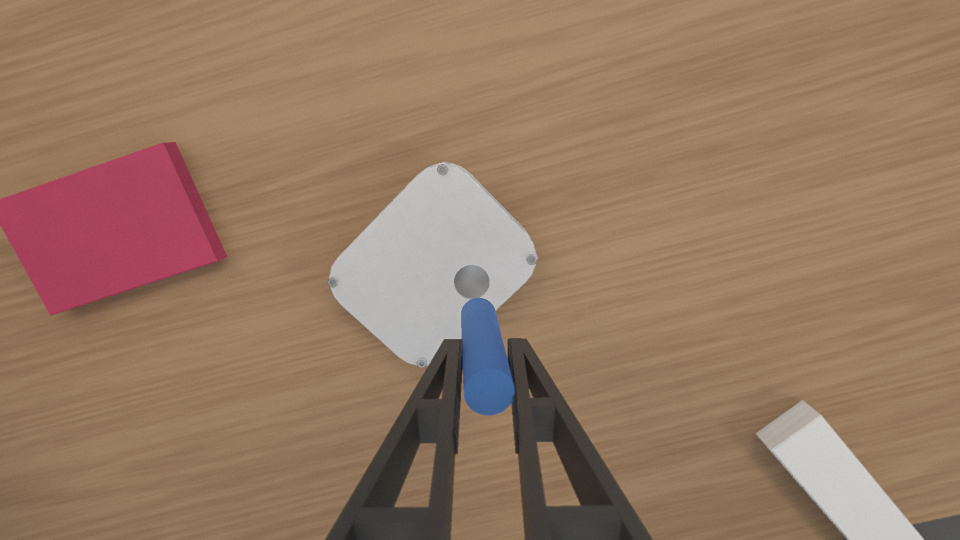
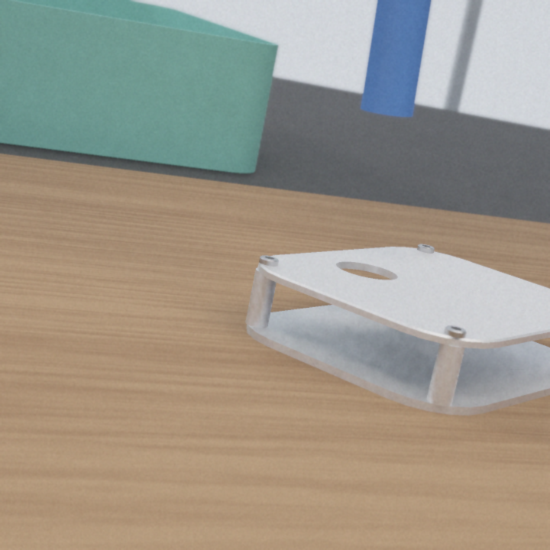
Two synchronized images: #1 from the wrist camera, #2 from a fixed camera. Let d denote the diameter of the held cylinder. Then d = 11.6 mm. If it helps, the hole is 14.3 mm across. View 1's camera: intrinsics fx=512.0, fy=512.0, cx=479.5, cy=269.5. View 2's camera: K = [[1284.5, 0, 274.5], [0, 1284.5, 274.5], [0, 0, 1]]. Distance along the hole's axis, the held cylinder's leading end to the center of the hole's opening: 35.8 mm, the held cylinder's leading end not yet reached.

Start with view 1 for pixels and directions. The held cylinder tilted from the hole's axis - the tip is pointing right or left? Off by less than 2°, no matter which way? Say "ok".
left
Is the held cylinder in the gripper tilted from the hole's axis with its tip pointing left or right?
left
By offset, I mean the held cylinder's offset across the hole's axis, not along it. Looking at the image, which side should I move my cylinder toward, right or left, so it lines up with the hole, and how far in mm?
Left, 3.0 mm
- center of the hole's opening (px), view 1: [471, 282]
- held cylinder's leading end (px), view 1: [478, 314]
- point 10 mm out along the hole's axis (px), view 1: [471, 289]
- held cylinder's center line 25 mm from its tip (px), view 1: [482, 343]
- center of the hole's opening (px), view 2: [366, 270]
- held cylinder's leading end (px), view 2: [386, 112]
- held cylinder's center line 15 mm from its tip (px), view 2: [397, 43]
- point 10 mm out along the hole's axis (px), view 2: [376, 228]
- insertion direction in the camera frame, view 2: [-0.19, 0.96, 0.23]
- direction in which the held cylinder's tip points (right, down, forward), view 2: [-0.14, 0.96, 0.24]
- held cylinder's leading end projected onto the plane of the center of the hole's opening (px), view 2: [353, 267]
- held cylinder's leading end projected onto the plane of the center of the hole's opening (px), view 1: [479, 284]
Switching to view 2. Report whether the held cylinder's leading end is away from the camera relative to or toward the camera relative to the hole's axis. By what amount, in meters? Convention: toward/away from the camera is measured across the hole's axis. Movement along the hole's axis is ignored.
0.0004 m away
